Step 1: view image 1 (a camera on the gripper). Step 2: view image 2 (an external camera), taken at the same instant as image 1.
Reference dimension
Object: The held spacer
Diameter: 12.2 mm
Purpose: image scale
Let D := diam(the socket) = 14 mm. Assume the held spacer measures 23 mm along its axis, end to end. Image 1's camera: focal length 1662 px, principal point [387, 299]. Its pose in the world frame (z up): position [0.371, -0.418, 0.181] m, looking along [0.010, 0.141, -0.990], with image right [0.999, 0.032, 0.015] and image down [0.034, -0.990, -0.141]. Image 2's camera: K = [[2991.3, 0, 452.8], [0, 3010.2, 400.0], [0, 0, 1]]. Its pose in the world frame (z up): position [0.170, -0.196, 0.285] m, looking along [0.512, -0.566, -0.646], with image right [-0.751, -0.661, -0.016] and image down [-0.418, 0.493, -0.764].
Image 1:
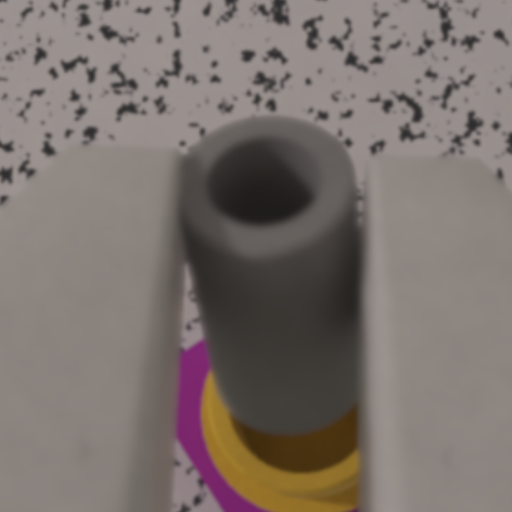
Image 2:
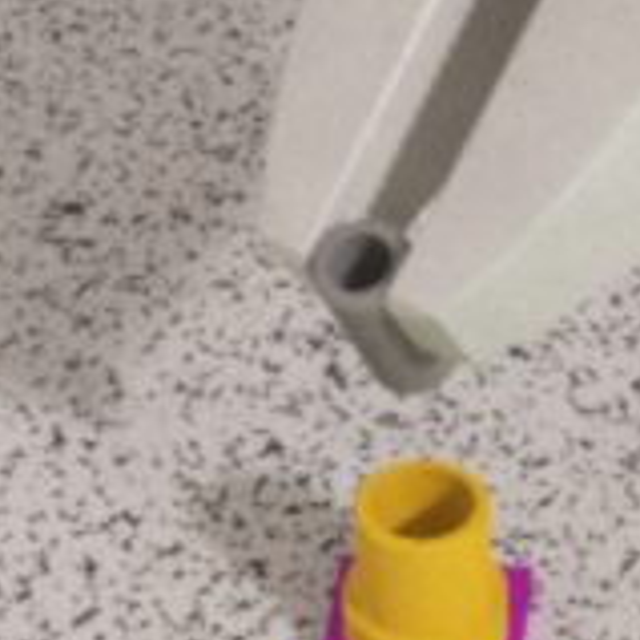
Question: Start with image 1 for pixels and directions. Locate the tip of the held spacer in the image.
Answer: [291, 367]
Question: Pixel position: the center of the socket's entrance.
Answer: [302, 398]
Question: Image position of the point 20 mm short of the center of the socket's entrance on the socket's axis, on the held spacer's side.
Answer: [293, 378]
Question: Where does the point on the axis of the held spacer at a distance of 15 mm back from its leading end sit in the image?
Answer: [274, 252]
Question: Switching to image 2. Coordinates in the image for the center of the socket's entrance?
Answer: [422, 502]
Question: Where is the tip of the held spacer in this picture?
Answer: [415, 350]
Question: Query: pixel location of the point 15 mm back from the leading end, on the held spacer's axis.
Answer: [380, 294]
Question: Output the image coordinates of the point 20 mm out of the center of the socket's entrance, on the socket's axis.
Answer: [418, 383]
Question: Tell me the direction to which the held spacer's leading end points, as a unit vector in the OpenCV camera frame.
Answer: [0.27, 0.43, 0.86]
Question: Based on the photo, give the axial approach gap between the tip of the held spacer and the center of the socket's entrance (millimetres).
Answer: 25.4 mm
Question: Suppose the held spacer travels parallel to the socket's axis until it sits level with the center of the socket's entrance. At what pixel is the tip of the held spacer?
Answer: [420, 504]
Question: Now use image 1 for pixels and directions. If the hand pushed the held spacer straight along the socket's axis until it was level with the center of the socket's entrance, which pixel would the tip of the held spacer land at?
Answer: [302, 394]
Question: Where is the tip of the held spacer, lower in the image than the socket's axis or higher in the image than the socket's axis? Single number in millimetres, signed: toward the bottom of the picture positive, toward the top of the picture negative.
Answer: -0.3
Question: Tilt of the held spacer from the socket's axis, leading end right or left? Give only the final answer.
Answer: right
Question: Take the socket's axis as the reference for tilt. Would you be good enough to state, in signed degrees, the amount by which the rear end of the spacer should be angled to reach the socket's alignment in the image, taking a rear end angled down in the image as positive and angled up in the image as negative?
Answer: +27°
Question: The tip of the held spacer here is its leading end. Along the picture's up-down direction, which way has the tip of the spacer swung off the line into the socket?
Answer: Downward
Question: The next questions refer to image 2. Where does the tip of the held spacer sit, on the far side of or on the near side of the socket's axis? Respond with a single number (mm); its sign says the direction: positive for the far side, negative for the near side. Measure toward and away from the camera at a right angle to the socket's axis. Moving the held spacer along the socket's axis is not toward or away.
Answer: -0.2
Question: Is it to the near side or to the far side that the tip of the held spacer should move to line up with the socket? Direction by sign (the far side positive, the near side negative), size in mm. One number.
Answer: 0.2
